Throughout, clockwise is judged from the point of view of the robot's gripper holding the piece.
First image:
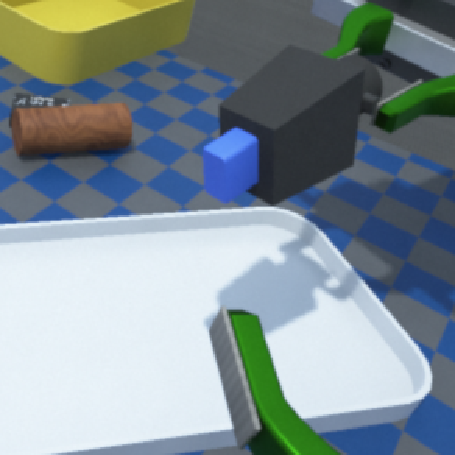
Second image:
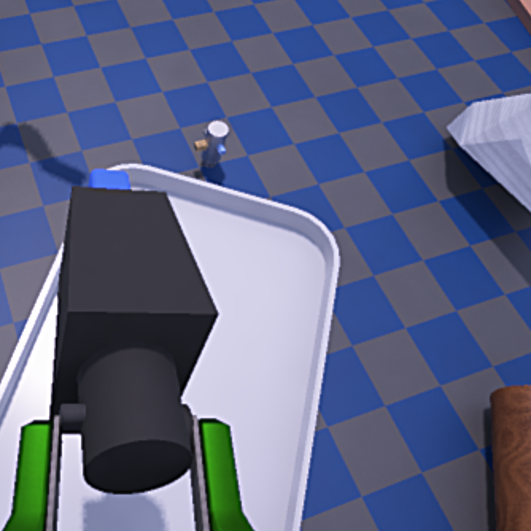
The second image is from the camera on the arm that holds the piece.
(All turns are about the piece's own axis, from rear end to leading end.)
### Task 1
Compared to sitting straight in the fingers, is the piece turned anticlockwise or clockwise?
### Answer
Clockwise
